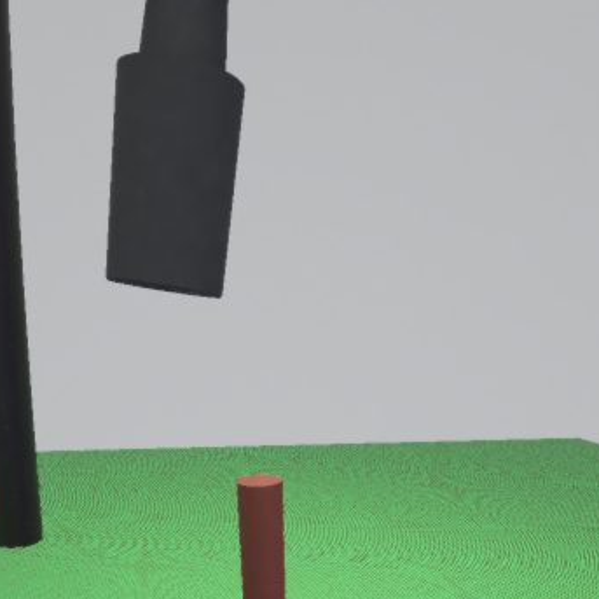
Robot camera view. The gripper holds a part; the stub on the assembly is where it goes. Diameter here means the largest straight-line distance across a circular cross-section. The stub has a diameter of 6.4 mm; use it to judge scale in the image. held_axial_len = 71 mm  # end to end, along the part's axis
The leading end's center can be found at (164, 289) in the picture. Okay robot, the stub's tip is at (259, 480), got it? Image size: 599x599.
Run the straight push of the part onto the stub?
No. Tilt the part's tail end 11° to the left and 3° toward the viewer, pivoting on its leading end. Shift the part 10.6 mm to the right. Then guide it straight on.
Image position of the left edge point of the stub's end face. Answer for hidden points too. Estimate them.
(236, 481)
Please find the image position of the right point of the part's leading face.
(222, 298)
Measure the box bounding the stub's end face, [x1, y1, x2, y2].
[236, 474, 282, 486]
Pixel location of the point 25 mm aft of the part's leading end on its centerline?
(185, 36)
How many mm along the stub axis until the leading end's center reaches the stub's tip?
24.2 mm
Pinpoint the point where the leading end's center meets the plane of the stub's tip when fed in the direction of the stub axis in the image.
(182, 484)
